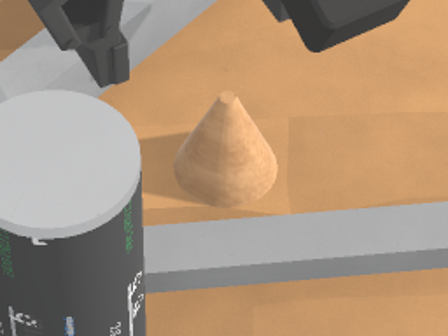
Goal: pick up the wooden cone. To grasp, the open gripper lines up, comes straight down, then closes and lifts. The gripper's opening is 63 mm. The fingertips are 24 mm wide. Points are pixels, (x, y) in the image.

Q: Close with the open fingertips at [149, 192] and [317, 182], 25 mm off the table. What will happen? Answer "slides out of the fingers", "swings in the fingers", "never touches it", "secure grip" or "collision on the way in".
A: never touches it
